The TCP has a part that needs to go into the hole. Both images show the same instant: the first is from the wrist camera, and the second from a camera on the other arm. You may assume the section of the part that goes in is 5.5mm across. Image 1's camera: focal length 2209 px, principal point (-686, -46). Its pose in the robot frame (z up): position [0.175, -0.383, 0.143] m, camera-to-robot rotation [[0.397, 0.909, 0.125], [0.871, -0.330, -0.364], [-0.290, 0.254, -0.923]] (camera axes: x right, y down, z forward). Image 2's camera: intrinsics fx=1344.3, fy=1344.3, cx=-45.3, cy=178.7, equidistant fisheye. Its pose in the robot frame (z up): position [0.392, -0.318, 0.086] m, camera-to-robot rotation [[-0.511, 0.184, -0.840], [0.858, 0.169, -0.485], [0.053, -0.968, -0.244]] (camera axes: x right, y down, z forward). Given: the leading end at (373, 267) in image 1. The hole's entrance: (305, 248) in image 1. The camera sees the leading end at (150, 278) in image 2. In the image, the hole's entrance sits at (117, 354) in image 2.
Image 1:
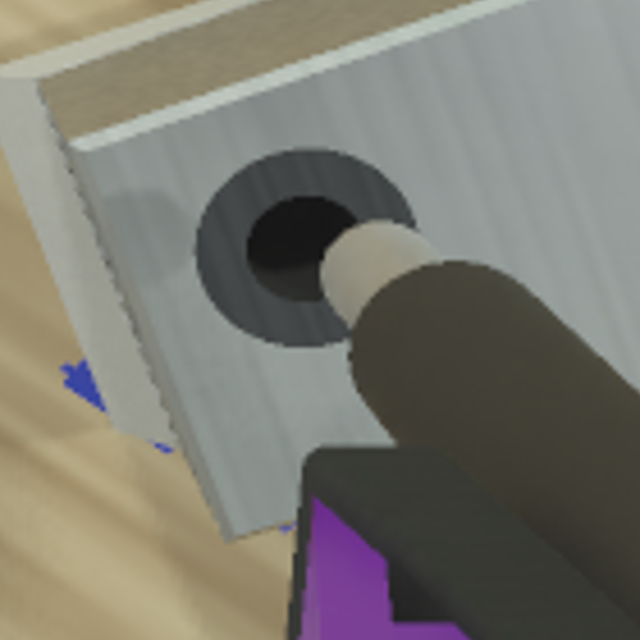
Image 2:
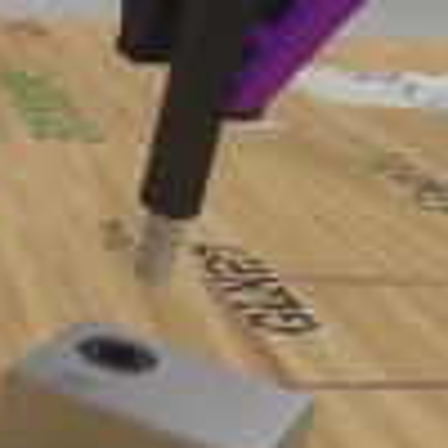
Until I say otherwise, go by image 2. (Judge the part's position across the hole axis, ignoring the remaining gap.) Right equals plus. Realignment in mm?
-2.2 mm

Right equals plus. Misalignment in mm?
2.2 mm

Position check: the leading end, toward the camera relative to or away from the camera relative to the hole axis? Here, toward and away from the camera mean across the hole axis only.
Away

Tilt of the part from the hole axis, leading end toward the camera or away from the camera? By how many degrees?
Away, 1°
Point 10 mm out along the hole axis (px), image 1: (355, 314)
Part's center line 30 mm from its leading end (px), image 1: (629, 548)
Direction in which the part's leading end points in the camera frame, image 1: [0.14, -0.21, 0.97]
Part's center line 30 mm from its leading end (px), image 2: (201, 74)
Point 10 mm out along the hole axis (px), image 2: (131, 290)
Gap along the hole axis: 11.5 mm
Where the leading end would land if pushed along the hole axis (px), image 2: (133, 352)
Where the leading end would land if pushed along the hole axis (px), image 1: (314, 196)

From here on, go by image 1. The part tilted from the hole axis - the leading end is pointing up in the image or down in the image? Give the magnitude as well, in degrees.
0°
